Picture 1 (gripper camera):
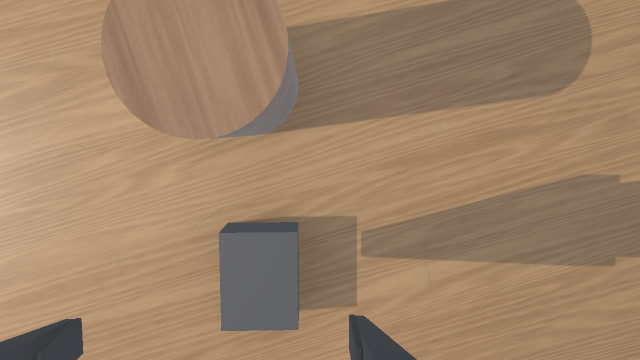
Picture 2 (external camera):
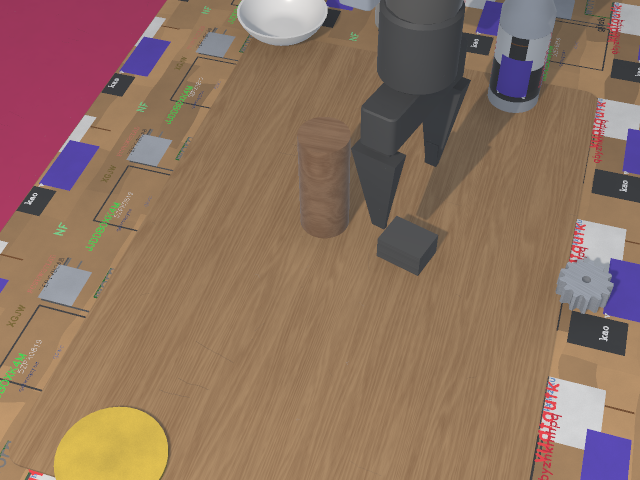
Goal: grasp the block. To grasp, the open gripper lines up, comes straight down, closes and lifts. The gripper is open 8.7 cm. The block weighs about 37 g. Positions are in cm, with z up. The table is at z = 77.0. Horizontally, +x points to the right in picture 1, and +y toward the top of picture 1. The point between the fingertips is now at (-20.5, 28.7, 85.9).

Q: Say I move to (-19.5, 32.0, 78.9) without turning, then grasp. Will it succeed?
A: No.

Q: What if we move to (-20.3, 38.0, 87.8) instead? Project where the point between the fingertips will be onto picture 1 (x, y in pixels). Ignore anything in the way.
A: (206, 35)

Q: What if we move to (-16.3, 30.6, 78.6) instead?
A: (335, 231)

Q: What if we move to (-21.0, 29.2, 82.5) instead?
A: (219, 288)

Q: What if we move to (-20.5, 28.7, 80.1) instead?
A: (240, 281)

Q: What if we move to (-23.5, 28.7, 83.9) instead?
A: (144, 312)
